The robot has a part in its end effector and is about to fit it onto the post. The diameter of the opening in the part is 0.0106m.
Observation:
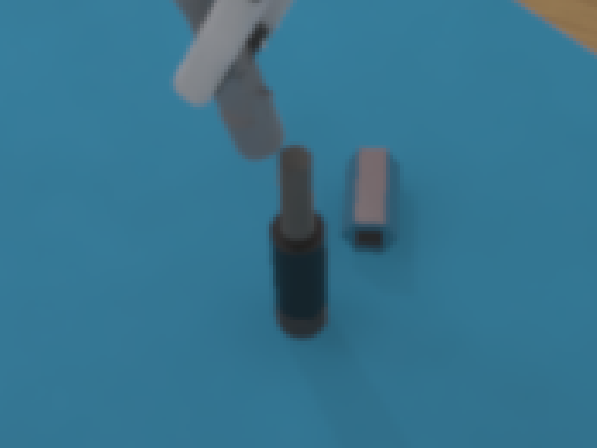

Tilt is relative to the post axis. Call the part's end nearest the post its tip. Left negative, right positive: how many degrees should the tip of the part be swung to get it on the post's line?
-10.9°
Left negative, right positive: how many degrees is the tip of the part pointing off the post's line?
10.9°
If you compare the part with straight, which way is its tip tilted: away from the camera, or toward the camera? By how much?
Away from the camera, 6.9 degrees
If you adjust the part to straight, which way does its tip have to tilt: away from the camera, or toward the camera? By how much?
Toward the camera, 6.9 degrees
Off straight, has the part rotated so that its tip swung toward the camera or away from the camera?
Away from the camera
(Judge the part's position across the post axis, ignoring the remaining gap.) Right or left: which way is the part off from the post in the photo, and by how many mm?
Left, 9.9 mm
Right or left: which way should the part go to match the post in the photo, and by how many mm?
Right, 9.9 mm
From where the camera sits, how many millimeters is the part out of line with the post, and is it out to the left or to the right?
9.9 mm, to the left
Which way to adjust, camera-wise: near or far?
Near.
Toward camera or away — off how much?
6.2 mm away from the camera.
